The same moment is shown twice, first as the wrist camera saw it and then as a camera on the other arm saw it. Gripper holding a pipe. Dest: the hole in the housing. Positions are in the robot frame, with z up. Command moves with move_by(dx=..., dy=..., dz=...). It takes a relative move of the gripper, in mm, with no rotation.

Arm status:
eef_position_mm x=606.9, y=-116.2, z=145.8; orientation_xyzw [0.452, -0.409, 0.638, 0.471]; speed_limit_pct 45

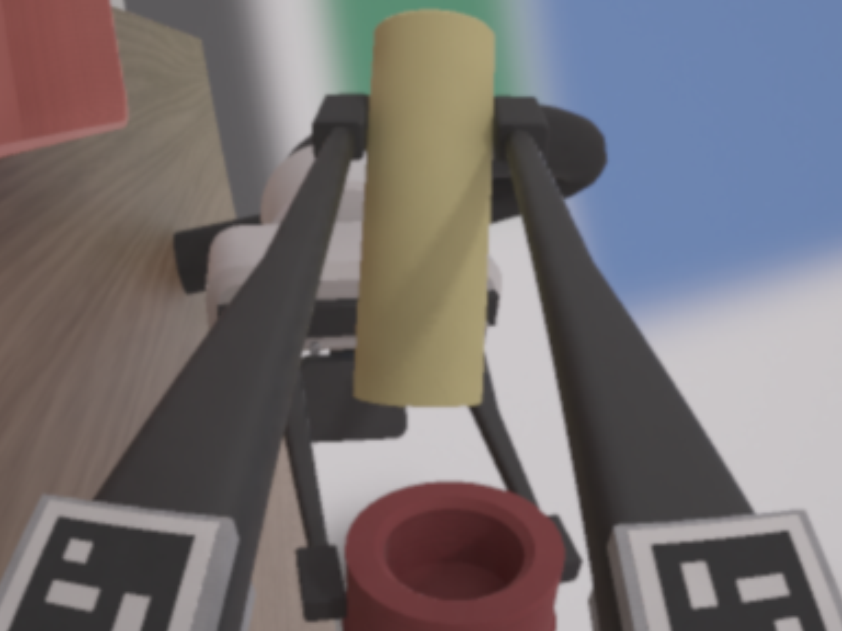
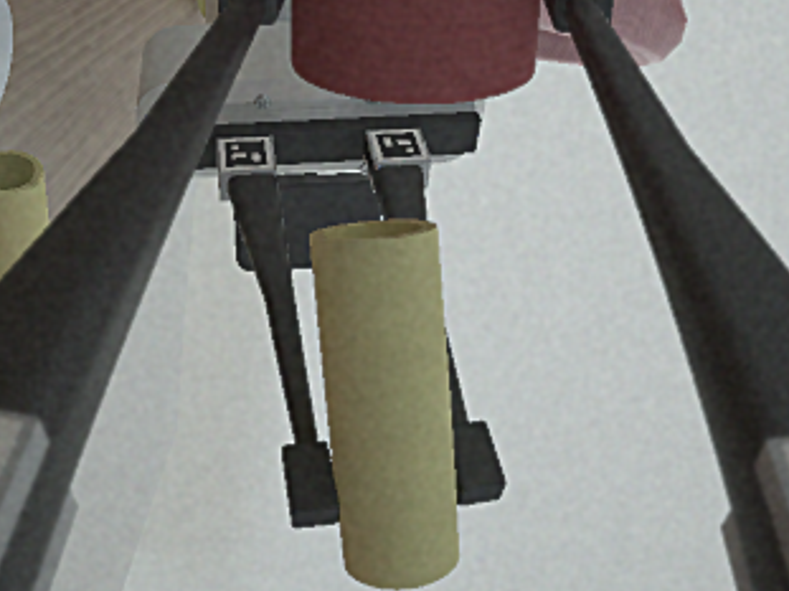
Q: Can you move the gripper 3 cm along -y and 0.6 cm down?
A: move_by(dx=0.0, dy=-30.0, dz=-6.0)
